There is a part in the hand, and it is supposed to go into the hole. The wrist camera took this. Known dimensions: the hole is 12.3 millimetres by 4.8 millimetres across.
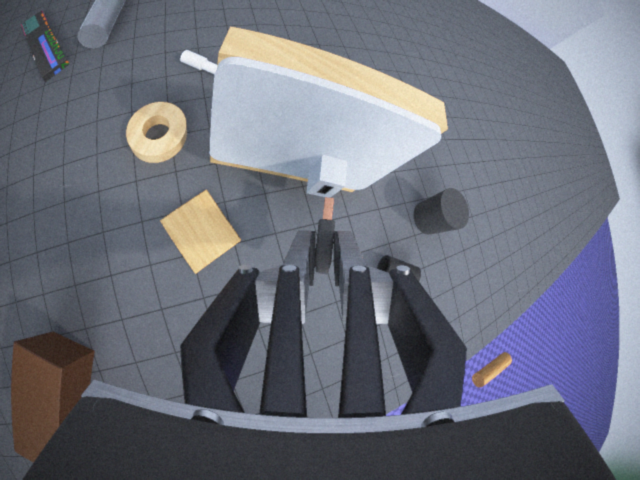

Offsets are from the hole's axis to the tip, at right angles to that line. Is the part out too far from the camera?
No

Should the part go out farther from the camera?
Yes

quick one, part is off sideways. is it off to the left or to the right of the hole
to the right

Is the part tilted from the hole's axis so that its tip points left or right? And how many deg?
right, 1 degree

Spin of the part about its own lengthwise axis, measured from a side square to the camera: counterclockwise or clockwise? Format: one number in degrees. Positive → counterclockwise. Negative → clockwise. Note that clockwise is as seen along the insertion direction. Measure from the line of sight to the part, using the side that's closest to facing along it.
1

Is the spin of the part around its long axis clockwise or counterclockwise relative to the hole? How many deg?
counterclockwise, 22 degrees

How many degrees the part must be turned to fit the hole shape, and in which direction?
22° clockwise

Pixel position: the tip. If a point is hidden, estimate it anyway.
(329, 200)

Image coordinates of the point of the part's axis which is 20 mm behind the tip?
(325, 237)

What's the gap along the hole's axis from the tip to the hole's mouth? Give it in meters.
0.008 m

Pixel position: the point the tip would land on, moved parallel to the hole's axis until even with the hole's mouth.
(330, 187)

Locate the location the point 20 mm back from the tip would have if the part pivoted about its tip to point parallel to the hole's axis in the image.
(326, 237)
